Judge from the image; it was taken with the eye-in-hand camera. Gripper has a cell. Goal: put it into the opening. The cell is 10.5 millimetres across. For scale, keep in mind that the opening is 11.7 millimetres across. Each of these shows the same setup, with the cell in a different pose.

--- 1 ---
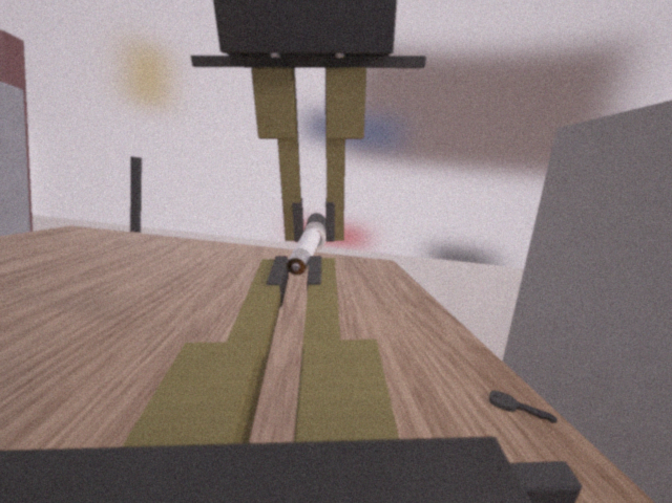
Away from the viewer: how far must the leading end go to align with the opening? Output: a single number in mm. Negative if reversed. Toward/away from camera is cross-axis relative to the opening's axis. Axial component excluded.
+9

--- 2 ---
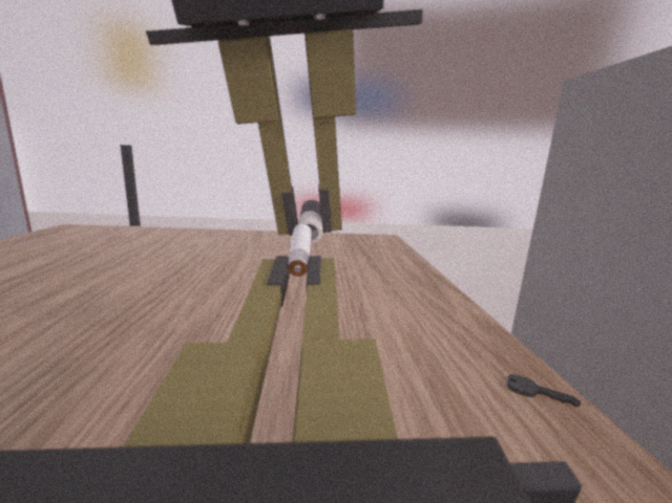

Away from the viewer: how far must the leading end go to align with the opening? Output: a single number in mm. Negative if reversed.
+1

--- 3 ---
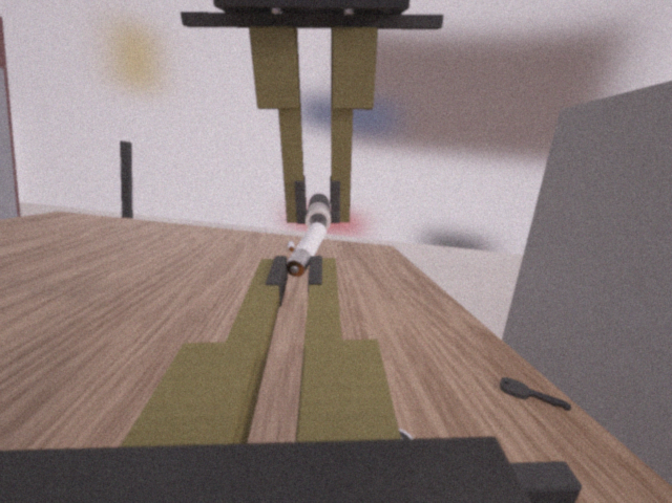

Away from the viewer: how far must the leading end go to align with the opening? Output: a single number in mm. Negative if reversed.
-2

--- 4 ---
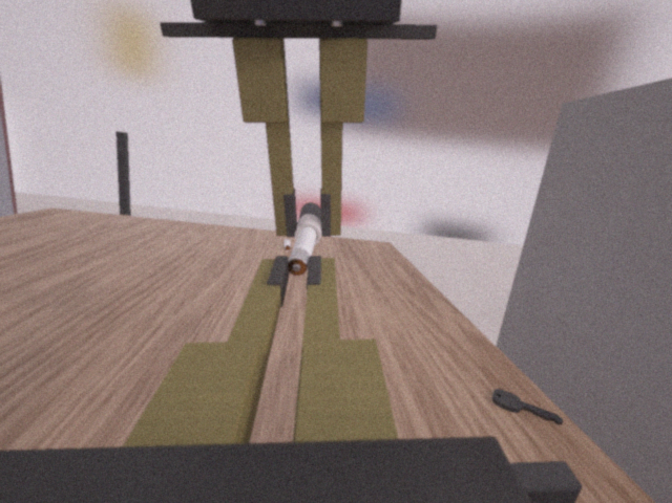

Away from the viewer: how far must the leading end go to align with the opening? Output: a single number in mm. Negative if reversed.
+1

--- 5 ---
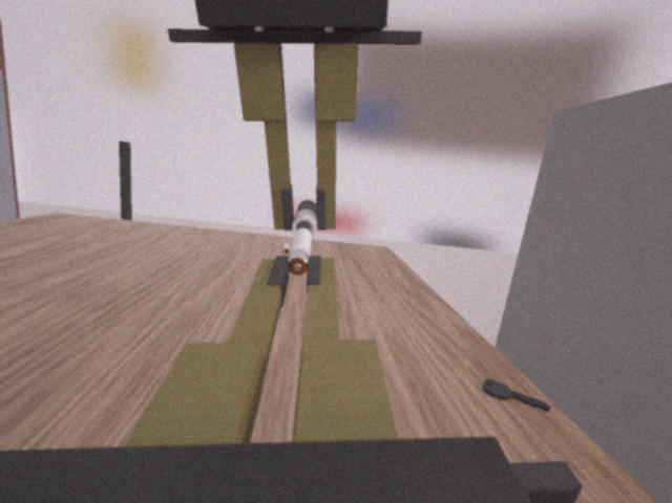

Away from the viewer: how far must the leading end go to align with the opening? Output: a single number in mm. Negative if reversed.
0

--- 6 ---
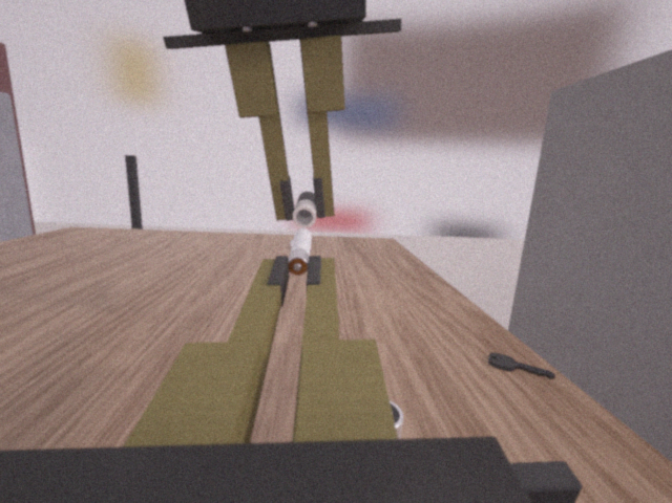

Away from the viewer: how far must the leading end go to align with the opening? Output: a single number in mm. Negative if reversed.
-4

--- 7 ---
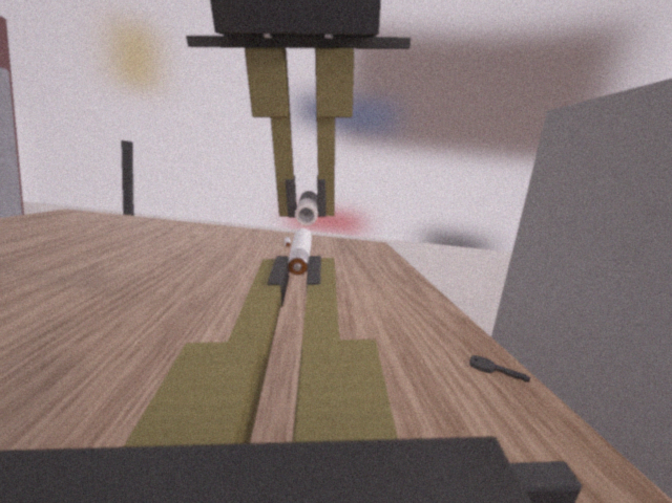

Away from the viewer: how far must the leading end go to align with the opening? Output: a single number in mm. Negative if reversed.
-2

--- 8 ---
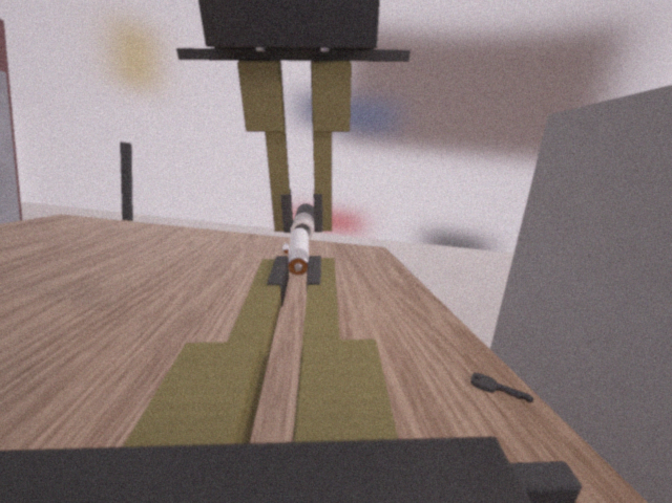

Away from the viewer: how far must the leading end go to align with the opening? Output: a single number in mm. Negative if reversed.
+6
